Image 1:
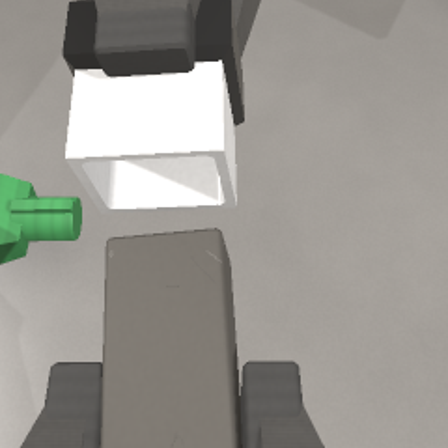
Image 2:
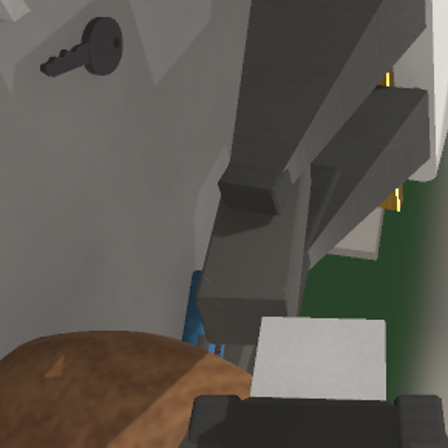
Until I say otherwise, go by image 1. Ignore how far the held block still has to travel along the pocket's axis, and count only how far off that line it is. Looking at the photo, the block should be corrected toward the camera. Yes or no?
Yes

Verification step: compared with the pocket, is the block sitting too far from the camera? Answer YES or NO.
YES

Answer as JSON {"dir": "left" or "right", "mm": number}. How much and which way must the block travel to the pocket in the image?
{"dir": "left", "mm": 2}

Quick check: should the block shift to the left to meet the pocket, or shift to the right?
It should shift to the left.

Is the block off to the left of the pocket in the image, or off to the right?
It's off to the right.

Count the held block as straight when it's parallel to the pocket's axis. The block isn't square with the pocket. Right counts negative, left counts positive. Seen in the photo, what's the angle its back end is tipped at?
-3°
